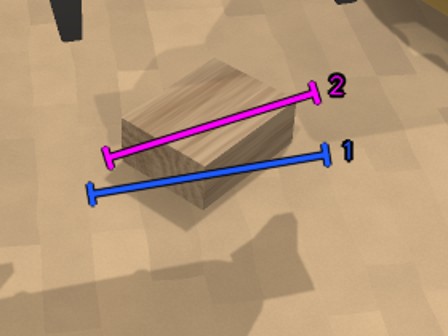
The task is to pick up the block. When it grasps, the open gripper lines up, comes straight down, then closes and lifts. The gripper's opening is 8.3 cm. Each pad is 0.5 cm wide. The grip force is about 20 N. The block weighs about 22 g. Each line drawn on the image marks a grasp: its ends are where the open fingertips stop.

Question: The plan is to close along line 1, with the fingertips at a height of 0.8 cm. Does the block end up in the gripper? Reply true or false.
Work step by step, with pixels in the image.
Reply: Open fingertips: (91, 194) and (326, 154)
Way in: clear.
The fingers overlap it by 1.1 cm from their tips.
They meet a corner or a slope.
That's too steep for friction to hold.
Answer: false
